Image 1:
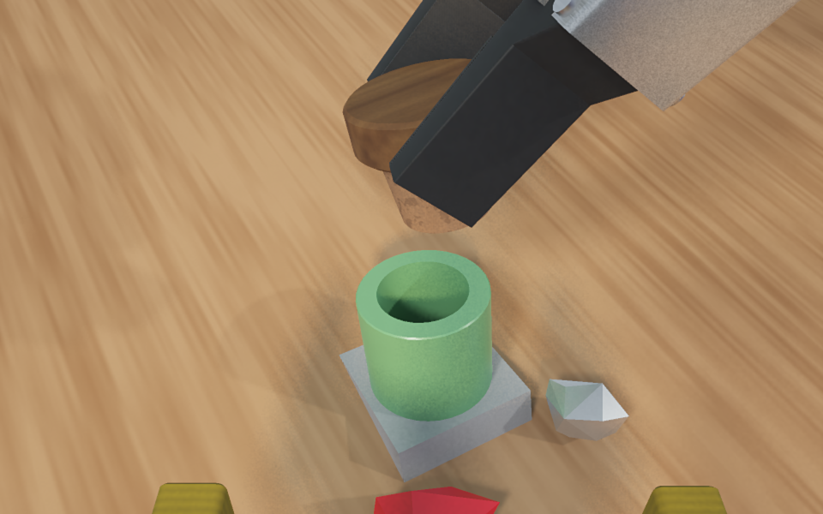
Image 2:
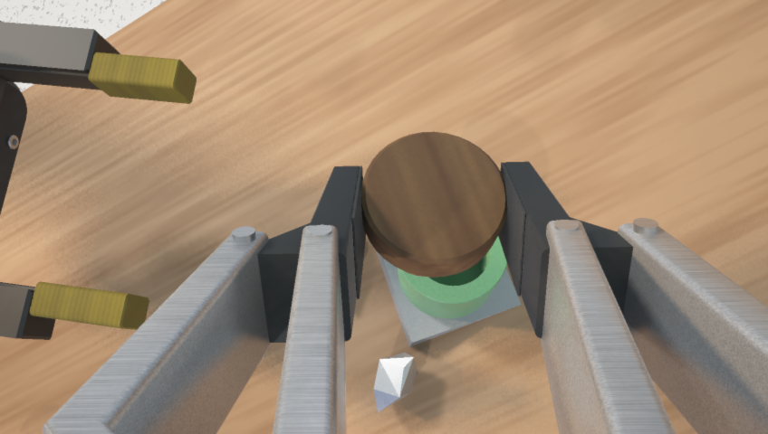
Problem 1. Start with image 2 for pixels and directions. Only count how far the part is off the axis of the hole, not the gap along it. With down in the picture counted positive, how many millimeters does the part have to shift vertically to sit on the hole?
-6.8 mm
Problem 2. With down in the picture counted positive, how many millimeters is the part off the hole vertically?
6.8 mm
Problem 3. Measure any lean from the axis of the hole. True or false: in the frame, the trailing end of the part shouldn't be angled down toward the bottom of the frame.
False
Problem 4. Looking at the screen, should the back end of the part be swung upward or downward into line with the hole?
downward
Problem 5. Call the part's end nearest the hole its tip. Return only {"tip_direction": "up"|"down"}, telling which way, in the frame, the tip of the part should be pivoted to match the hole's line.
{"tip_direction": "up"}
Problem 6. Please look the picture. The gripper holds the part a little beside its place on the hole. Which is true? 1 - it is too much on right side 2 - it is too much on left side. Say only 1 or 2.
2
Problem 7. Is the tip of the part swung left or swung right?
It's swung left.
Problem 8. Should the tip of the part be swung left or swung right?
It should be swung right.
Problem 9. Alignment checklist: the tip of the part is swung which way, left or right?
left
